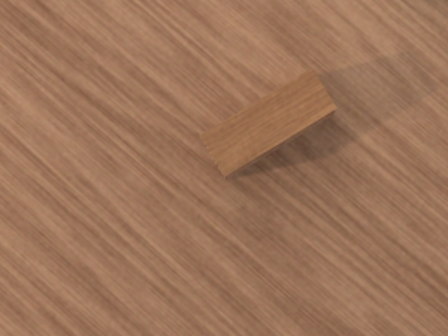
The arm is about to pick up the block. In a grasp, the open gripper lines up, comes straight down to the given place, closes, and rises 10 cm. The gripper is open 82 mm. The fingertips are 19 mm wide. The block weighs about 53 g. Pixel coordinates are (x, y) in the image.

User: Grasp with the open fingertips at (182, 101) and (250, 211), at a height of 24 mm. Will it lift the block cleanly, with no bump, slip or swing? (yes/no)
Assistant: yes
